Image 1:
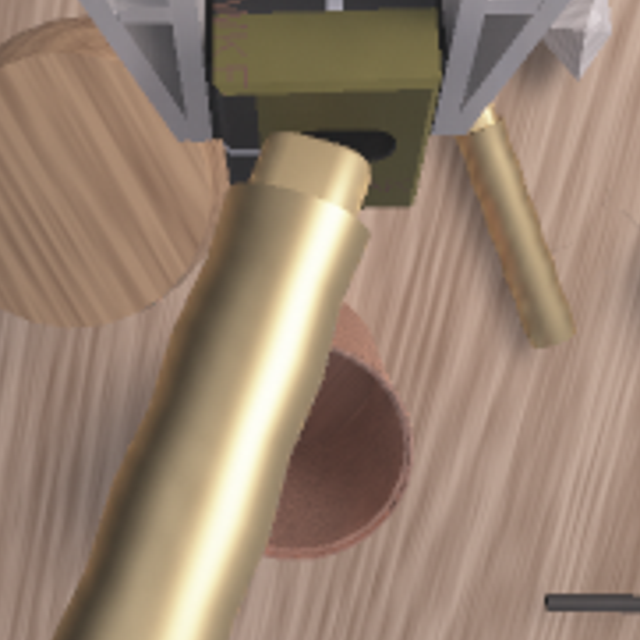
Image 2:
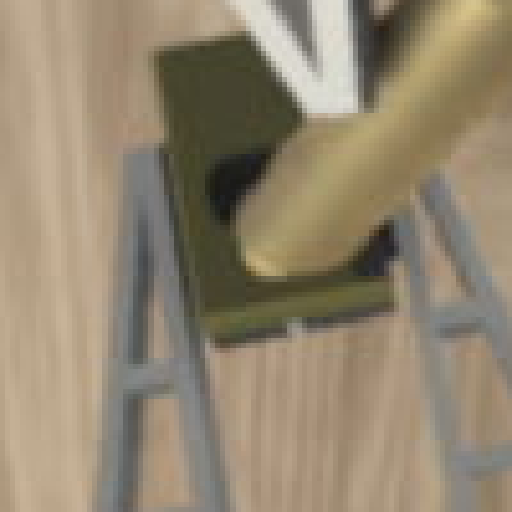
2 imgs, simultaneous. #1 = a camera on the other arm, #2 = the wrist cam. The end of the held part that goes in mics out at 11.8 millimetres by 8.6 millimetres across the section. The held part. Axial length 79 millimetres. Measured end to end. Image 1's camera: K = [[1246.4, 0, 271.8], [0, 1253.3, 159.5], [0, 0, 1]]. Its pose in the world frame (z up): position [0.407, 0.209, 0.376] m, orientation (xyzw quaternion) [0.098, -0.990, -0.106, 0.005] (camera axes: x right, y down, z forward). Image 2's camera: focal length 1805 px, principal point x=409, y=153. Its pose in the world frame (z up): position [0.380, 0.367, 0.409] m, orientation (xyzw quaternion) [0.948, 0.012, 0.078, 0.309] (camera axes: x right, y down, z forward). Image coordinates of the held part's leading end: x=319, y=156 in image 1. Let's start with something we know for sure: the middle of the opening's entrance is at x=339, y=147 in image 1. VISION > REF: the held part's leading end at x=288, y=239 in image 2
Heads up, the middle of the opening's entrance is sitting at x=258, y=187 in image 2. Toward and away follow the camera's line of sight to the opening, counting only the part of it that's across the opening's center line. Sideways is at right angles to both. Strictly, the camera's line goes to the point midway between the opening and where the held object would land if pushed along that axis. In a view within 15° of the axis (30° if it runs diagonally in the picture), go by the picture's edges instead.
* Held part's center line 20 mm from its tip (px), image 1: x=256, y=327
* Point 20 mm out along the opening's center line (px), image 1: x=348, y=317
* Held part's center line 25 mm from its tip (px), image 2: x=347, y=170
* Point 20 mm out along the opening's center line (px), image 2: x=235, y=136
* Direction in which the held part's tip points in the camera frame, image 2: [-0.30, 0.33, 0.89]
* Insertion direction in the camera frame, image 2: [0.05, 0.29, 0.96]
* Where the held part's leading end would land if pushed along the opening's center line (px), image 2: x=292, y=248
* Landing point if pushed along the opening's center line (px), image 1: x=317, y=116
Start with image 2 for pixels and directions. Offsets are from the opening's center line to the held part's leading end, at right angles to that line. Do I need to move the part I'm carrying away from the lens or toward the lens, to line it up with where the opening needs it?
I need to move it away from the lens.
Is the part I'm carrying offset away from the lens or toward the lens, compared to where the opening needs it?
It's offset toward the lens.
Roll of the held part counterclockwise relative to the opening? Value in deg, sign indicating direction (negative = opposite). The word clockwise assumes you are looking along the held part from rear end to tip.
4.1
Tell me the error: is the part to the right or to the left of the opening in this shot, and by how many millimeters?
To the right, 0.7 millimeters
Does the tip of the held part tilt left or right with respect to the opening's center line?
Left
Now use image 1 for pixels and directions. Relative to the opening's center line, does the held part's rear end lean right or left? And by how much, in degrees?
20.5° left
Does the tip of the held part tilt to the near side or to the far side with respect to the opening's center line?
Far side
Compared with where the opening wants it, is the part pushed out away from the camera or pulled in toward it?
Pulled in
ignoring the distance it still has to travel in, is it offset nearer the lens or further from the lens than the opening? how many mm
nearer the lens, 8.5 mm
